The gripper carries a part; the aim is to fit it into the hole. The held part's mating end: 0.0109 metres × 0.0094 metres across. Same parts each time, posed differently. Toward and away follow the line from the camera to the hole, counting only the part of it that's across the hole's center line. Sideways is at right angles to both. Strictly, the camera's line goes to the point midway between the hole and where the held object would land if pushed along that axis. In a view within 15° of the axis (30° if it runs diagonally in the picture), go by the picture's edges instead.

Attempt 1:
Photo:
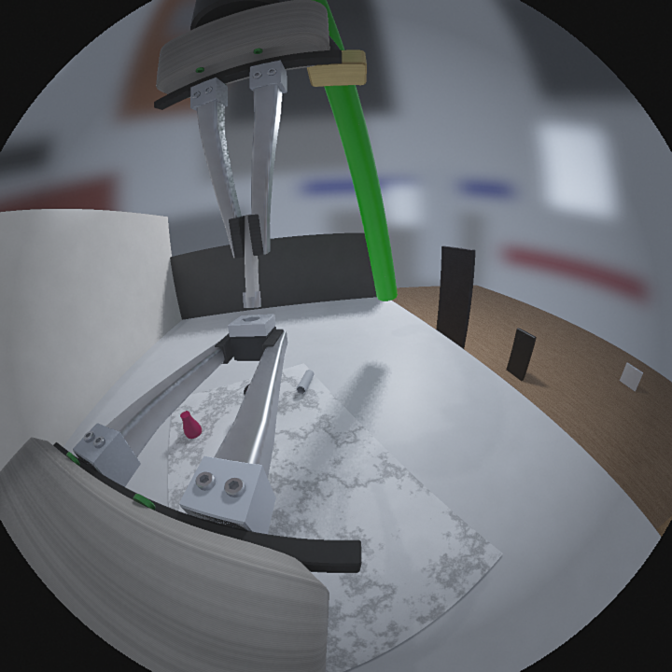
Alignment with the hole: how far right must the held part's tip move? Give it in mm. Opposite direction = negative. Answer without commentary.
-2

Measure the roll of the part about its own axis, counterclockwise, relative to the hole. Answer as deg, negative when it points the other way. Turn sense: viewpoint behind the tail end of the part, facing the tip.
0
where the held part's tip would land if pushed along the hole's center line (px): (255, 318)
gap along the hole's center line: 7 mm

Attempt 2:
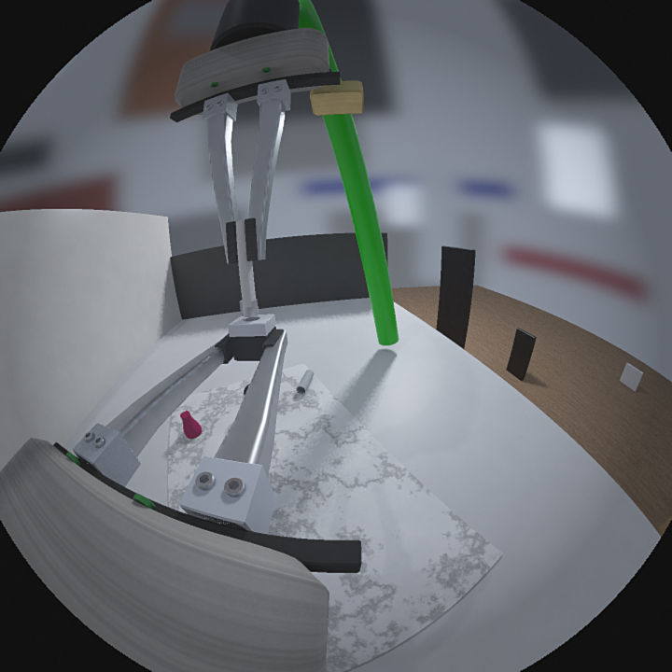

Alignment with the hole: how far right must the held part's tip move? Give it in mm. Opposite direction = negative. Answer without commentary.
0

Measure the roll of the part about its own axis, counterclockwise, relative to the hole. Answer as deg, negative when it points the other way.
0
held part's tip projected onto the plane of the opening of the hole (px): (251, 319)
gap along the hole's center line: 2 mm

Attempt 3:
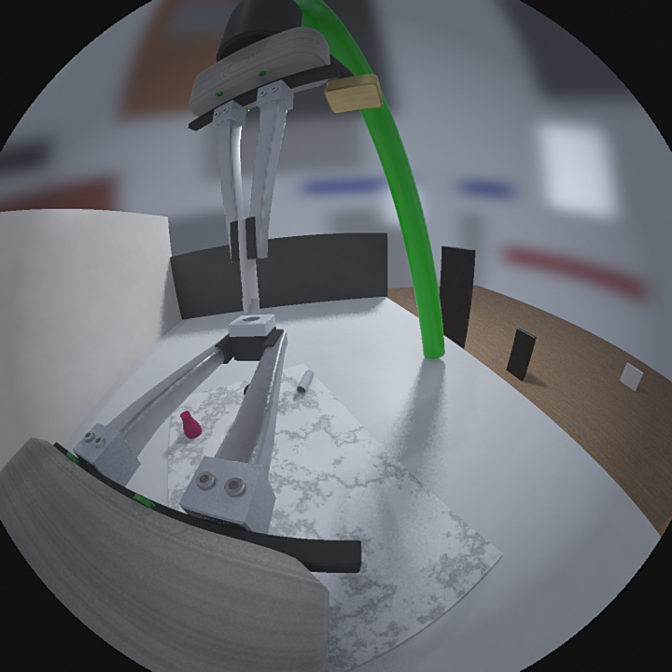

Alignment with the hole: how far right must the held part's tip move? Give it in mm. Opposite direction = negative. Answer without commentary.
-1

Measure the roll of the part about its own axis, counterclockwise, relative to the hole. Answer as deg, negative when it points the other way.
-15
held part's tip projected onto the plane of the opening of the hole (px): (253, 318)
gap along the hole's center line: 3 mm

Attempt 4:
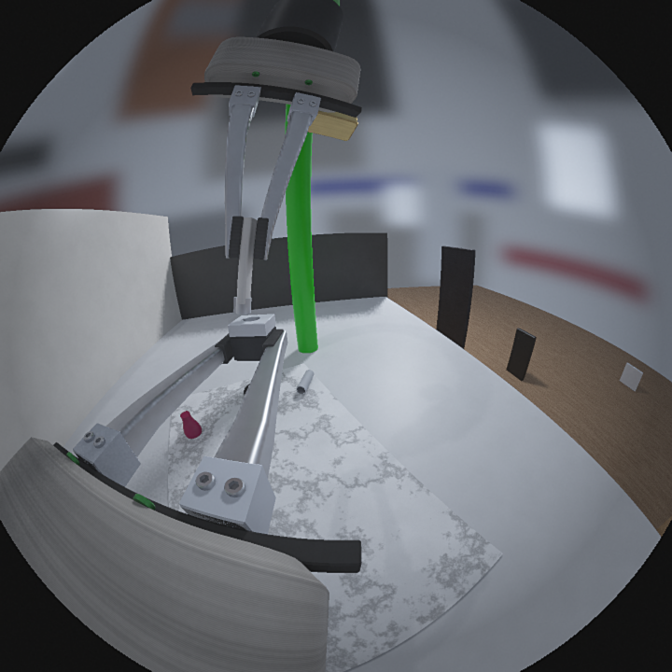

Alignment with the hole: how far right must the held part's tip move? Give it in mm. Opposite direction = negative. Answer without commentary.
5

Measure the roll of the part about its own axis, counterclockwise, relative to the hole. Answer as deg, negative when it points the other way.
-1
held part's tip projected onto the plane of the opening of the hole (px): (244, 320)
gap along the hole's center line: 4 mm

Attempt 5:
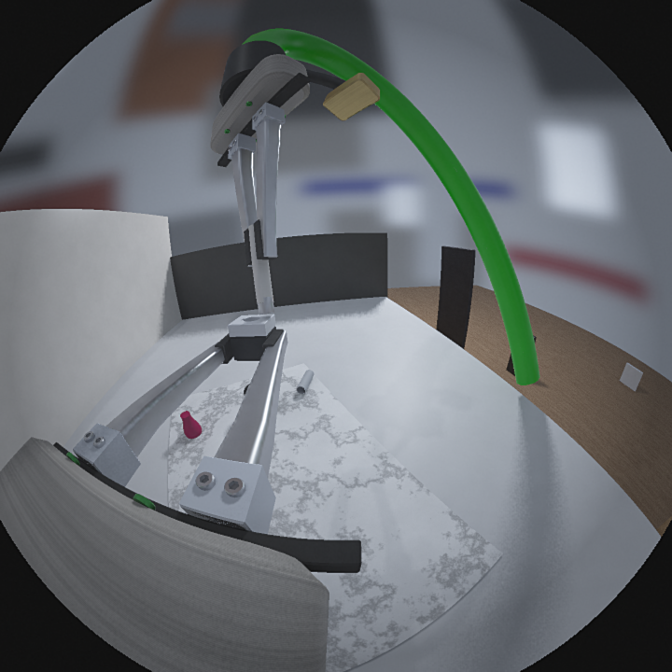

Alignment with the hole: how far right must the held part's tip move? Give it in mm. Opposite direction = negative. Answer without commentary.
-10

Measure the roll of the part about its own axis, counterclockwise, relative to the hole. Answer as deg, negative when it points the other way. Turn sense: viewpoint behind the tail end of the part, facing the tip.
-28
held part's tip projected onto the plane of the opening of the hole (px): (267, 317)
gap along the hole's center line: 2 mm

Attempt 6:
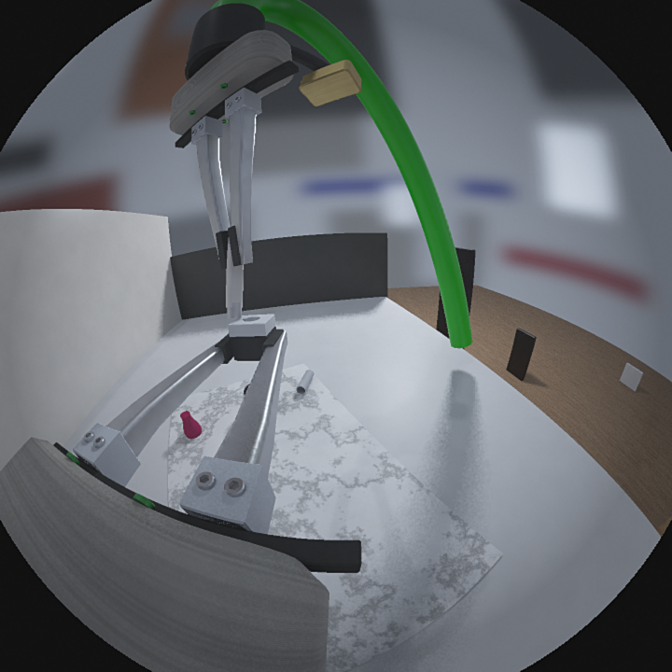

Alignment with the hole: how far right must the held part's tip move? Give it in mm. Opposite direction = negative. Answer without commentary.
11
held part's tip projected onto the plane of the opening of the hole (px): (234, 319)
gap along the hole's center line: 1 mm

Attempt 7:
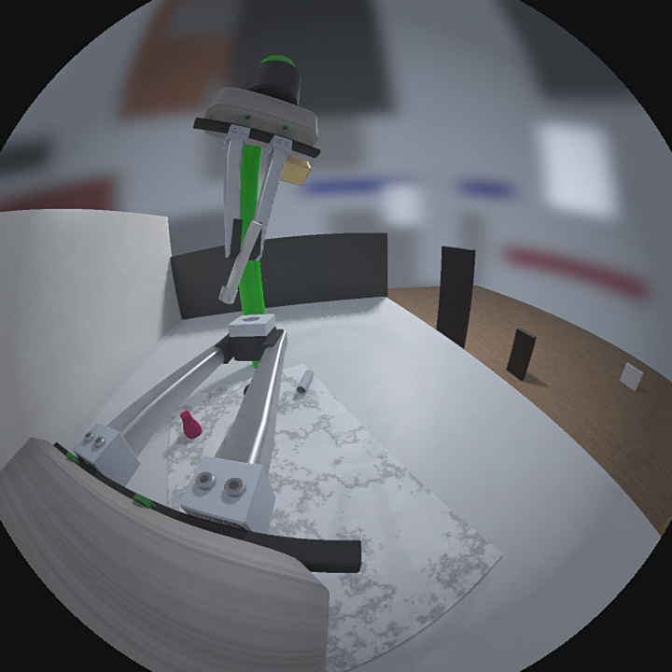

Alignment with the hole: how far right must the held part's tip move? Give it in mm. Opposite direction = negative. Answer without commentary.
14
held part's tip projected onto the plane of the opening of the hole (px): (229, 314)
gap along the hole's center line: 10 mm

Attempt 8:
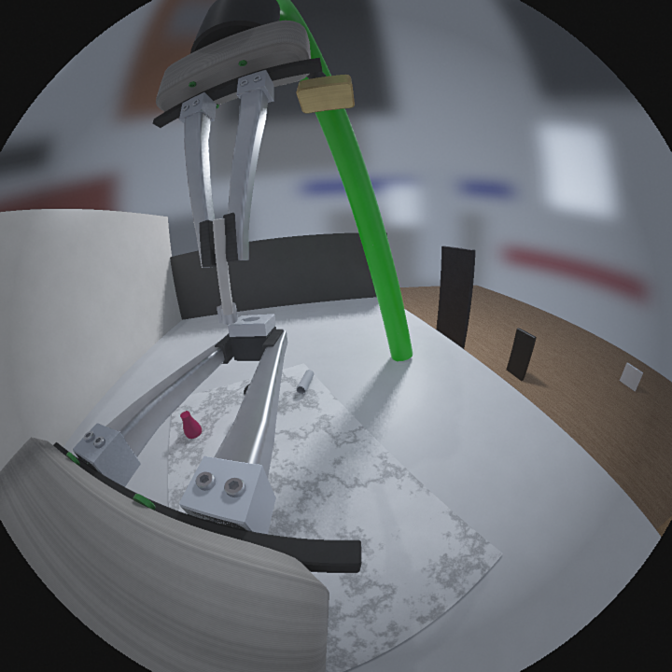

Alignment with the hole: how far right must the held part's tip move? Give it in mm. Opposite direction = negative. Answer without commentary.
13

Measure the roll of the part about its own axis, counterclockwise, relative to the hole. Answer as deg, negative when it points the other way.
25
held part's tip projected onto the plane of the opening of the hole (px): (230, 326)
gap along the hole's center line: 3 mm
